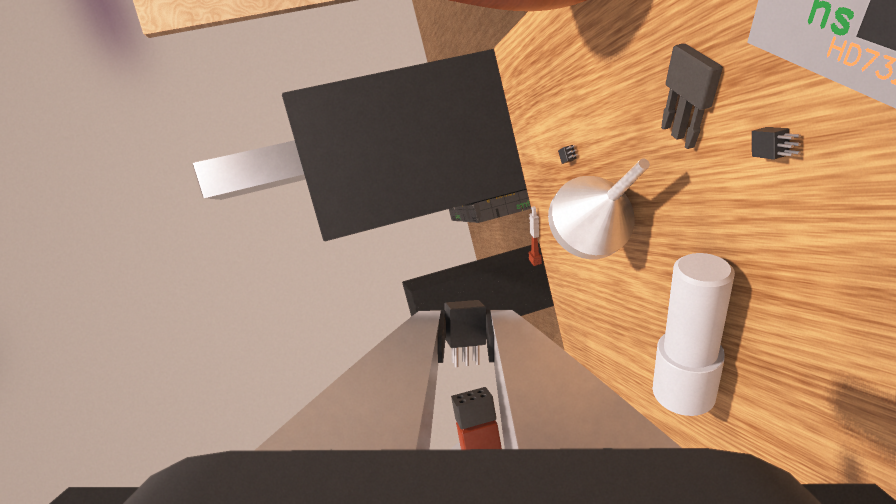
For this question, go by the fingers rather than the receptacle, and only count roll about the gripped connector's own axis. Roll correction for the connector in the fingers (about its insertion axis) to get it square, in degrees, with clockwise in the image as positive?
14°

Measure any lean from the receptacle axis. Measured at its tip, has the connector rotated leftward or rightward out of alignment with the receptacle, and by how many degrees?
Leftward, 9°

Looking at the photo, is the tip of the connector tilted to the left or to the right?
To the left.
